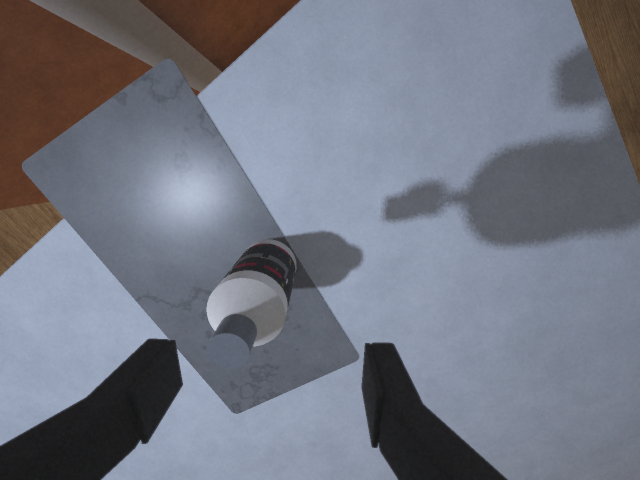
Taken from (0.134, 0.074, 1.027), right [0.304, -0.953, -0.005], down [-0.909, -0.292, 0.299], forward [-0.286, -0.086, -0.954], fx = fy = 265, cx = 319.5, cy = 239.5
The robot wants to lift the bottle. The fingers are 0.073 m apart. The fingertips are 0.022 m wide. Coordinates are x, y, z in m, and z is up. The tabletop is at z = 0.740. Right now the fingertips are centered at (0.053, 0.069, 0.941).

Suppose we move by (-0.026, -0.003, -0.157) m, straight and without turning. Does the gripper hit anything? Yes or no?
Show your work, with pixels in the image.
Path of the gripper's tip: (271, 363) to (296, 267)
Height above the table: 0.201 m to 0.044 m
After 0.087 m, a finger hits the bottle at (237, 303).
Answer: Yes
